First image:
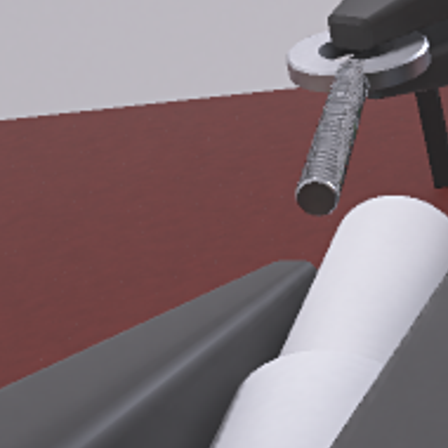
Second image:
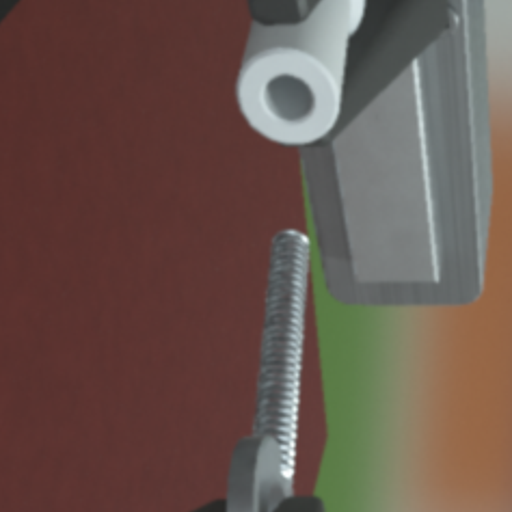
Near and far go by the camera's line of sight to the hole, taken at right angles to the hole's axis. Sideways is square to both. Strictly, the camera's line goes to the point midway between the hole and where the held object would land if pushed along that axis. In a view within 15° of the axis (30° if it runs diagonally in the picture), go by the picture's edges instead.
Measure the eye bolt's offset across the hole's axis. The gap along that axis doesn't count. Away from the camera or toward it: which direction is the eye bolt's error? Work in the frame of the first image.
Away from the camera.

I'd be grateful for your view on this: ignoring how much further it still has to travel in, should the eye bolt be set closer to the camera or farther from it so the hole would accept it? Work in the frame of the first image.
closer

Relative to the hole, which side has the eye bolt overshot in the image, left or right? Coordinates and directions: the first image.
Left

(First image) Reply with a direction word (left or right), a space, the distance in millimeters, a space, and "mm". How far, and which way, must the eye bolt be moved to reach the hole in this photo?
right 8.4 mm

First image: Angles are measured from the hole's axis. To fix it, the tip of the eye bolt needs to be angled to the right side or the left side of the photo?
It needs to be angled to the left side.

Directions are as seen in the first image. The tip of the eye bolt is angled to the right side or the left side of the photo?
It is angled to the right side.

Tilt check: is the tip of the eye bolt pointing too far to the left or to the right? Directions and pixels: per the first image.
right
